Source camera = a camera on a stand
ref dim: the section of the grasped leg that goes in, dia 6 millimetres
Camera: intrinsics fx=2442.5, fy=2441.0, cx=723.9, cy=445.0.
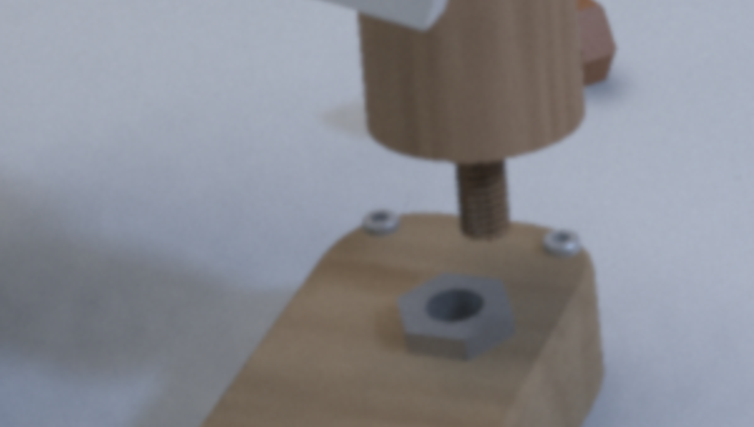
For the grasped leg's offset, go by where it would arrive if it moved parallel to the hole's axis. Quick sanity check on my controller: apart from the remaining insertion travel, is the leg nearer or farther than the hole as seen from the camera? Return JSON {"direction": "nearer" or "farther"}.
{"direction": "farther"}

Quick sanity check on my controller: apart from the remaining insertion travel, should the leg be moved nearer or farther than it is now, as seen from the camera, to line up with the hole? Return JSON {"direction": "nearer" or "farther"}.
{"direction": "nearer"}

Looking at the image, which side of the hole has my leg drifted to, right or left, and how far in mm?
Right, 4.7 mm

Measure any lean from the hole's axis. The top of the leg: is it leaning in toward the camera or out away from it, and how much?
Out away from the camera, 6.0 degrees

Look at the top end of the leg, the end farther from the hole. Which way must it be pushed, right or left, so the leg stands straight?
Left

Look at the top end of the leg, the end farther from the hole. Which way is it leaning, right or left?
Right

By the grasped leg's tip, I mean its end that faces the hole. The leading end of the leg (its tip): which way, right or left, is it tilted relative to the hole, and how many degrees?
Left, 2.1°
